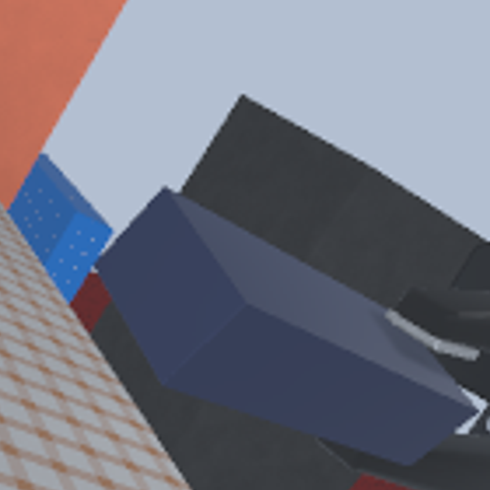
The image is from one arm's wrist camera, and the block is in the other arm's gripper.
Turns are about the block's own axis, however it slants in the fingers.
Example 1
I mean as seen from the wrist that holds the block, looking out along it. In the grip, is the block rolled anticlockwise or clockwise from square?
Anticlockwise
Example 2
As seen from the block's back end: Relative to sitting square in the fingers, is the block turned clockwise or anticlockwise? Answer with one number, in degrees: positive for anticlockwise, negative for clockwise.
15
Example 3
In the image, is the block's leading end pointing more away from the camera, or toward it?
Toward
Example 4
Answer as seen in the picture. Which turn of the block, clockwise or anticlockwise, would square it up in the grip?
Anticlockwise
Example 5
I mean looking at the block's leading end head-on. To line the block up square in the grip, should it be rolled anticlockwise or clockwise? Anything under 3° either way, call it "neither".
Anticlockwise
